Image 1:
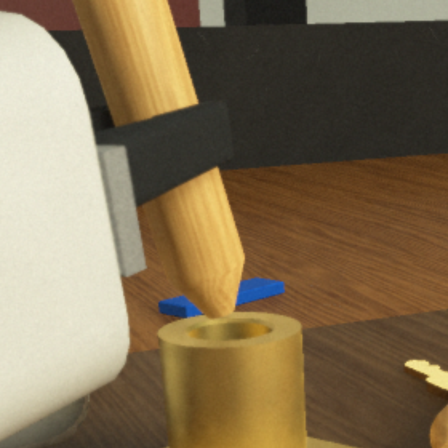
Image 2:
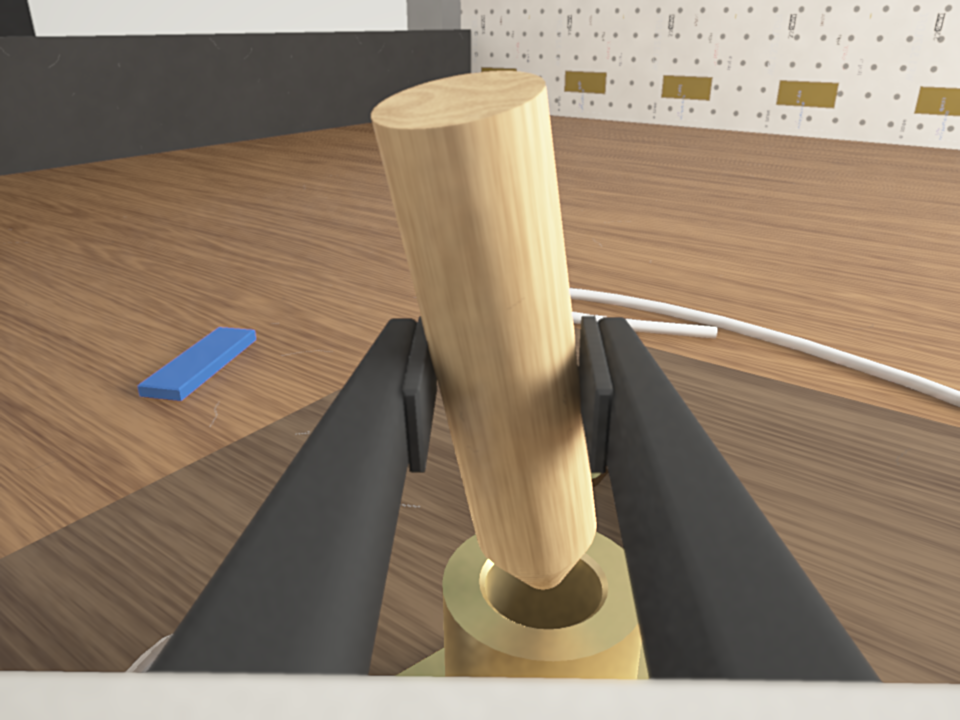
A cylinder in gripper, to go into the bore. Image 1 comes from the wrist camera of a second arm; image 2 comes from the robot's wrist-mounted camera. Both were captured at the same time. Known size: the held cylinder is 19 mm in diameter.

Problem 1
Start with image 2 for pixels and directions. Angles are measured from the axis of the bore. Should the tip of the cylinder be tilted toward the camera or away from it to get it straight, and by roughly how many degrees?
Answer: Toward the camera, 11°
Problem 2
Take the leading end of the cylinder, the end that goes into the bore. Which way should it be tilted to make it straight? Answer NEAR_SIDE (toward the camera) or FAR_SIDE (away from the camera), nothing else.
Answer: NEAR_SIDE
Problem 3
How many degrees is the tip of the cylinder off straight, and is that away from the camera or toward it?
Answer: 11°, away from the camera
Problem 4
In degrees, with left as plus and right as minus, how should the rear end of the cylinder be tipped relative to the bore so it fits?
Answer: -8°
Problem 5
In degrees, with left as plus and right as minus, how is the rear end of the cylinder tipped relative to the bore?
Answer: +8°
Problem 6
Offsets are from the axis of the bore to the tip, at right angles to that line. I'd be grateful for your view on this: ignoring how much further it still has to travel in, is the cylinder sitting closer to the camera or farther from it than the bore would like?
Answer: closer
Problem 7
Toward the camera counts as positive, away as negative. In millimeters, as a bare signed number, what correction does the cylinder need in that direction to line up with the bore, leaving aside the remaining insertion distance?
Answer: -2.9
